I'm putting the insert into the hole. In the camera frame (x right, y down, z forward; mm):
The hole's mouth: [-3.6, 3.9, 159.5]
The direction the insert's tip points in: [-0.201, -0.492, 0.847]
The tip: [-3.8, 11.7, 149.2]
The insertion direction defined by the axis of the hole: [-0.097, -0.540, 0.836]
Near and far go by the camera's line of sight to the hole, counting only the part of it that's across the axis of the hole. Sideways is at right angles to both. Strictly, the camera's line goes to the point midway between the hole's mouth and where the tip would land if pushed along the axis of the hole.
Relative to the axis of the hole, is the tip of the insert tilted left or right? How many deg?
Left, 6°
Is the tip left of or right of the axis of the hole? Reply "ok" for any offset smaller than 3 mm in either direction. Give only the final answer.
ok
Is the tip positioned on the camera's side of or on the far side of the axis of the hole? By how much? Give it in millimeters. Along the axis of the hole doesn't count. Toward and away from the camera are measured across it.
Far side, 0.8 mm
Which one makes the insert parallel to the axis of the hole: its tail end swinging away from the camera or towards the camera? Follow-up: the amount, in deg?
Away, 2°
